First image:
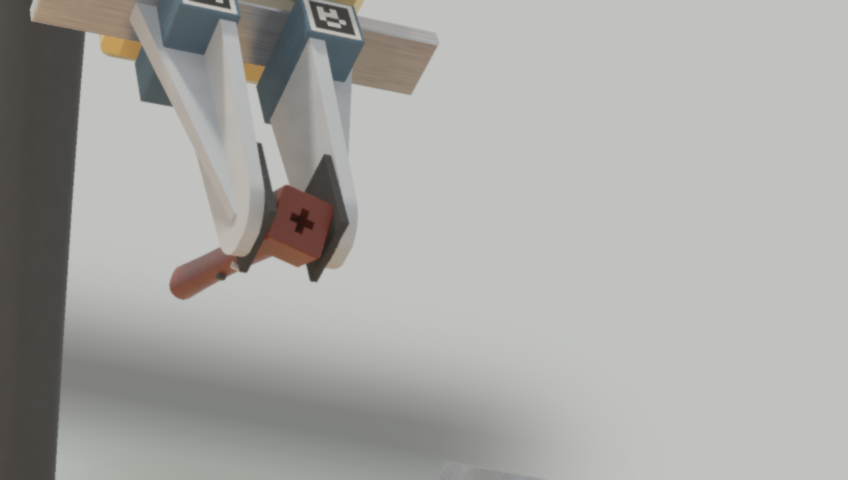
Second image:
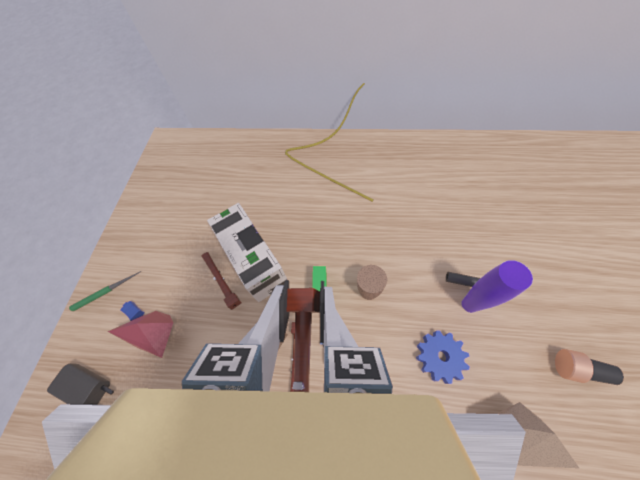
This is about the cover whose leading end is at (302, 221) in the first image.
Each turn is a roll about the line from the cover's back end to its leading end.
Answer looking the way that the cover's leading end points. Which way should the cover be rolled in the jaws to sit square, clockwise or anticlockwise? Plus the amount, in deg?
15.9° clockwise
